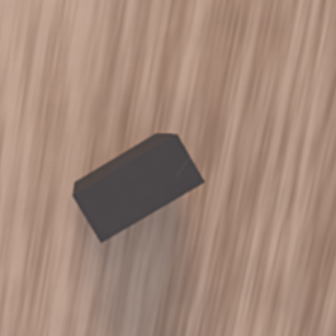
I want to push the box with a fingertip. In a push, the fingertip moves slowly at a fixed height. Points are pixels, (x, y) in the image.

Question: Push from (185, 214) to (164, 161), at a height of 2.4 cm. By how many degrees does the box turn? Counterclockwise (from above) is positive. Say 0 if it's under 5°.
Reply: 28
